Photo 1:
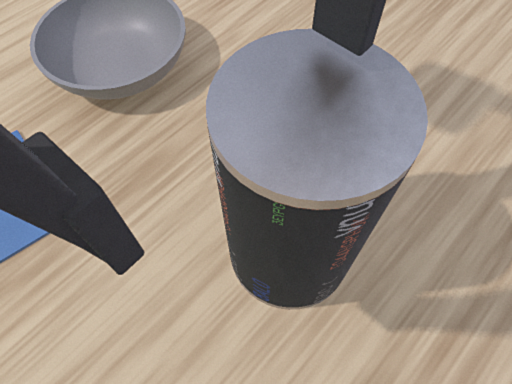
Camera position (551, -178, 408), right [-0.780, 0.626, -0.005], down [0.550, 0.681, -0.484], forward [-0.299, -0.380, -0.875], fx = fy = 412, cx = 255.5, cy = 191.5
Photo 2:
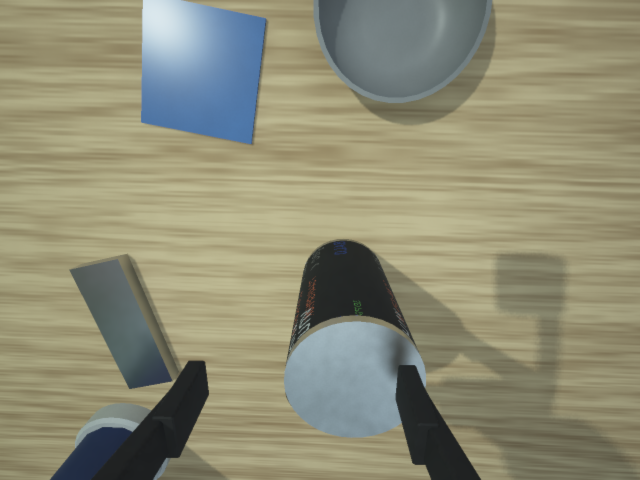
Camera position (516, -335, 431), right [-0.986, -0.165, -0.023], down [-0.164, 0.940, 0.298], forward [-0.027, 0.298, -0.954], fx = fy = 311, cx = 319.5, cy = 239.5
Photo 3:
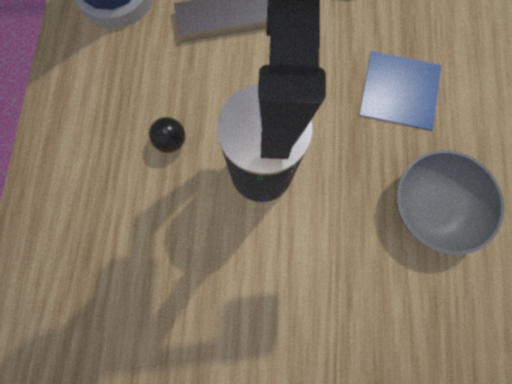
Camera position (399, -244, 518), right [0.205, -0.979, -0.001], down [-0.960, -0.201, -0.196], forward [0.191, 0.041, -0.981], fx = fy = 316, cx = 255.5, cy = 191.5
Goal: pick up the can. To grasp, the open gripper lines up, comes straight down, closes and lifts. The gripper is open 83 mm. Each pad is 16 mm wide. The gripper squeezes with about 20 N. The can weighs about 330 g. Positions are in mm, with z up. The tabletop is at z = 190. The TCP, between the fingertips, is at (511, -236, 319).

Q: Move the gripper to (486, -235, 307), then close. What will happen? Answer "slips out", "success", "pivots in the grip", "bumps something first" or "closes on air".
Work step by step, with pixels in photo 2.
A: Open fingertips: (268, 369) and (442, 372)
Their height above the table: 117 mm
Way in: clear.
The fingers overlap it by 5 mm from their tips.
Width at the pads: 65 mm
Once gripped, the pads press on it head-on.
Weight: about 330 g
Center of mass: (346, 314), 3 mm horizontally from the middle of where it's gripped
The pads can hold that.
Answer: success
